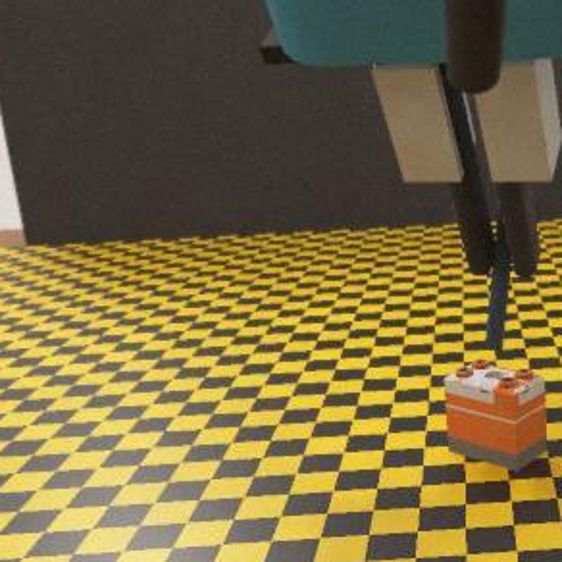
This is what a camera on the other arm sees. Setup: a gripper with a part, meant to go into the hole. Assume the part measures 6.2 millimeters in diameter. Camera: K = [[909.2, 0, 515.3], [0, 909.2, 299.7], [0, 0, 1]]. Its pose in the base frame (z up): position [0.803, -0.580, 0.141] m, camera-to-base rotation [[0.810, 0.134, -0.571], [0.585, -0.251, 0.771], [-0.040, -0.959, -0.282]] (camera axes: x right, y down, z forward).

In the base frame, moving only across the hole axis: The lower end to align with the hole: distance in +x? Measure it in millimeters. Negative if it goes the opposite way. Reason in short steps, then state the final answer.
Move right ≈ -0.3 mm, along [0.79, 0.62, 0.00]
Move away from the camera ≈ -1.4 mm, along [-0.62, 0.79, 0.00]
x: -0.3 × 0.79 + -1.4 × -0.62 = 0.6 mm
Final answer: 0.6
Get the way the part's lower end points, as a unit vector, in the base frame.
[-0.10, -0.11, -0.99]
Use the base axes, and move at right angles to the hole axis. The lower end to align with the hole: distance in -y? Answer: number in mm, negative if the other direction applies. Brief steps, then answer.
Move right ≈ -0.3 mm, along [0.79, 0.62, 0.00]
Move away from the camera ≈ -1.4 mm, along [-0.62, 0.79, 0.00]
y: -0.3 × 0.62 + -1.4 × 0.79 = -1.3 mm
Final answer: 1.3
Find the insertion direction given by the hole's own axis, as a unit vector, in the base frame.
[0.00, 0.00, -1.00]
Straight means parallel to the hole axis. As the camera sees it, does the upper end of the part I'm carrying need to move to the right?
No
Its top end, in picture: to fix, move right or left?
left
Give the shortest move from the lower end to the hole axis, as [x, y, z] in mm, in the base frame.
[0.7, -1.3, 0.0]
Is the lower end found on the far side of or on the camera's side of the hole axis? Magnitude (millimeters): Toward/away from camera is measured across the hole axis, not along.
far side, 1.4 mm
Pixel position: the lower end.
(493, 347)
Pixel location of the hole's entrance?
(494, 375)
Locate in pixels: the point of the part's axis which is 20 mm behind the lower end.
(499, 291)
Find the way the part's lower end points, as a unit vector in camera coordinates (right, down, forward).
[-0.10, 0.96, 0.25]
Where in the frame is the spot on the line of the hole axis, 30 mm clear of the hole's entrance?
(490, 291)
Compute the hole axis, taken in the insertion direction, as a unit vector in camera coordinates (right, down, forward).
[0.04, 0.96, 0.28]
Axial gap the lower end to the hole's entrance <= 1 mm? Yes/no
no
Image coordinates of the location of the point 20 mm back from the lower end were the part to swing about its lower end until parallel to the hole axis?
(490, 291)
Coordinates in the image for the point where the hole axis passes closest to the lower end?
(493, 348)
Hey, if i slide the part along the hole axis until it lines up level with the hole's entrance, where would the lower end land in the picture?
(495, 373)
